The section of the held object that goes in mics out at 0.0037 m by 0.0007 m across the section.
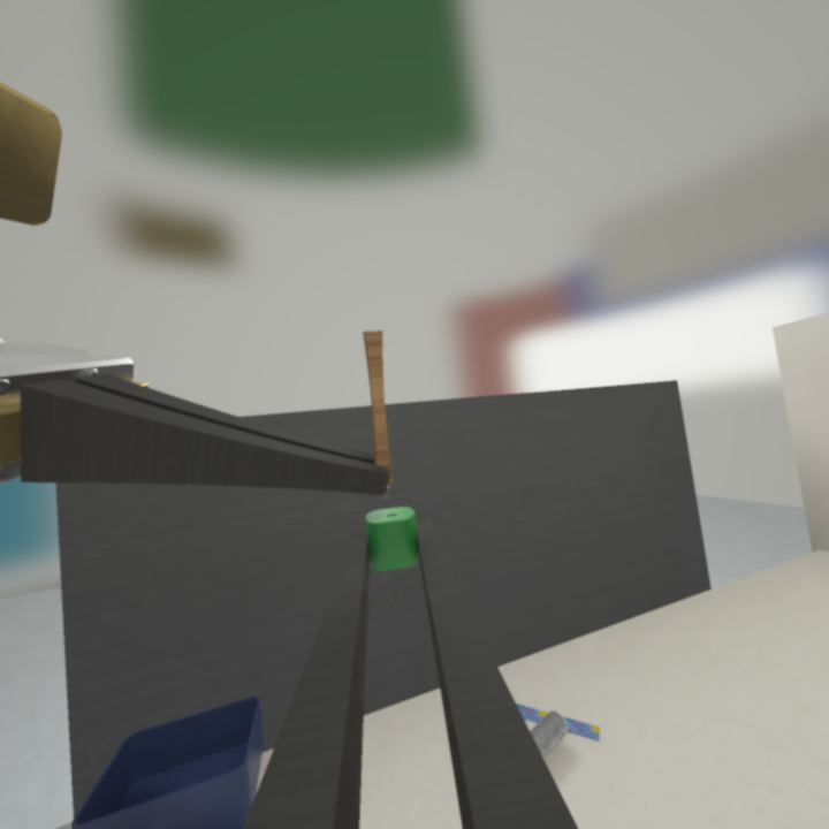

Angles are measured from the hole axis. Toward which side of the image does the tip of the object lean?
Left
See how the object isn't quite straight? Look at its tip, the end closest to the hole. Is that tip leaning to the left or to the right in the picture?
Left
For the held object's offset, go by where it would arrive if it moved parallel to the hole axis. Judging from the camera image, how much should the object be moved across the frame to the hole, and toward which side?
2 mm toward the right
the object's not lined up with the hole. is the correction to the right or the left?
to the right
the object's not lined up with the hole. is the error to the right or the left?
to the left
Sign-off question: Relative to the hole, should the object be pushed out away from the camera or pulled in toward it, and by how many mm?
In toward the camera, 5 mm
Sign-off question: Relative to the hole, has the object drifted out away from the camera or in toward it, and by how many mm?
Out away from the camera, 5 mm
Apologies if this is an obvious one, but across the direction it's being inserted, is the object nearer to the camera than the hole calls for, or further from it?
further
